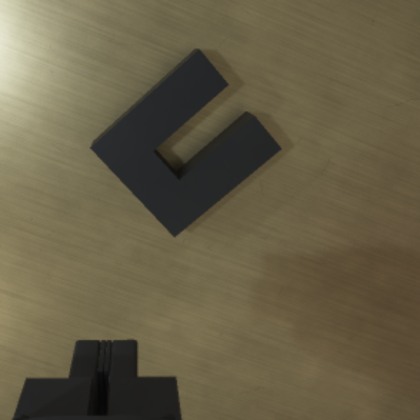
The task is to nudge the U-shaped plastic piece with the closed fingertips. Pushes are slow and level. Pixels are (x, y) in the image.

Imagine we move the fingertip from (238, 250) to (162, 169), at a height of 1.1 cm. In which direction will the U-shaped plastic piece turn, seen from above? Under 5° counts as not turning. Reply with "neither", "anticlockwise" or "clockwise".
clockwise
